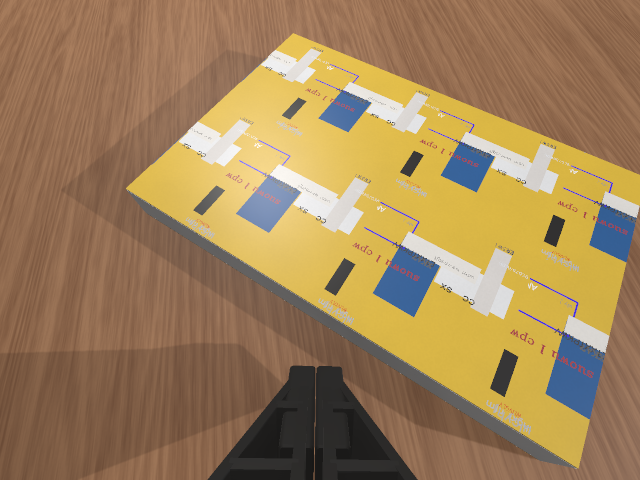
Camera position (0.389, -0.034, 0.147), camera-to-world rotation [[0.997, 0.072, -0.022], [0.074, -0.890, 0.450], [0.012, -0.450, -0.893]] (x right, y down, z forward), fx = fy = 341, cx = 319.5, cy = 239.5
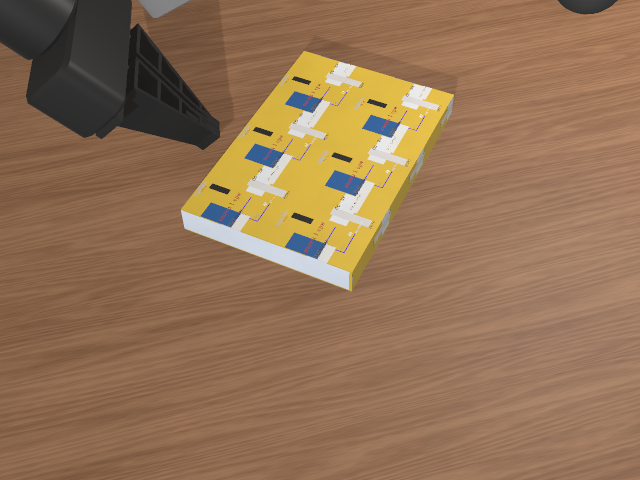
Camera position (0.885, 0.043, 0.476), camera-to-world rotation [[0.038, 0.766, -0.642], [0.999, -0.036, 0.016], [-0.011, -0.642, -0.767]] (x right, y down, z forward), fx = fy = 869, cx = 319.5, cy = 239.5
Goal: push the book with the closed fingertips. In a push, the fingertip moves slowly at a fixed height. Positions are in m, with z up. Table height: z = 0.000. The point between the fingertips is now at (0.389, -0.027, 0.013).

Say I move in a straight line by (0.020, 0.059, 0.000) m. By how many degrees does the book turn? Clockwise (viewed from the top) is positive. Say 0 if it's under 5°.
0
